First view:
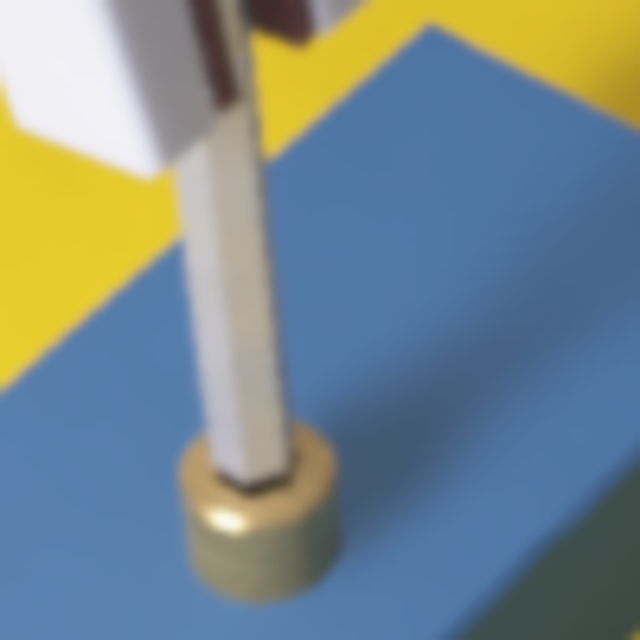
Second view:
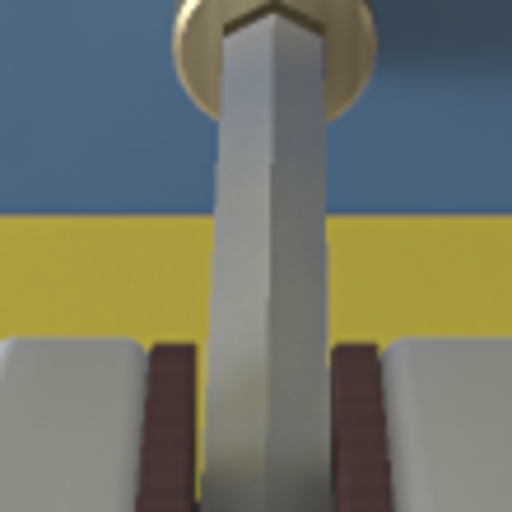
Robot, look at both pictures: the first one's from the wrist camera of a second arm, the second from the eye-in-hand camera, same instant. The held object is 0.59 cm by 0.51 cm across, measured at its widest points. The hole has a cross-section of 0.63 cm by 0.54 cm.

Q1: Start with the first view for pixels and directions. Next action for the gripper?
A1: It's lined up and straight, so push it straight in.
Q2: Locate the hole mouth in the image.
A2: (257, 466)
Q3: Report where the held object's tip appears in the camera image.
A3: (253, 454)
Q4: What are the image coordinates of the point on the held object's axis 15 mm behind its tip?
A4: (235, 297)
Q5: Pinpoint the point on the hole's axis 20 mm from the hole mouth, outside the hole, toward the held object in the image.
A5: (235, 254)
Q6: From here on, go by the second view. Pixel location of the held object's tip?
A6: (273, 60)
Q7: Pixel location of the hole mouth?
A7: (274, 51)
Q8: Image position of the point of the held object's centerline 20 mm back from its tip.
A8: (270, 269)
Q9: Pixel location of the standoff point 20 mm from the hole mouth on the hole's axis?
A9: (276, 259)
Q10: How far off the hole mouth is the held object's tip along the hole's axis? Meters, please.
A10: 0.001 m
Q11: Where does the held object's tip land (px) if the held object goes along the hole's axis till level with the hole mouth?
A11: (273, 49)
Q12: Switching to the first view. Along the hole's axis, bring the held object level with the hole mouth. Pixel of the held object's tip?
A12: (255, 466)
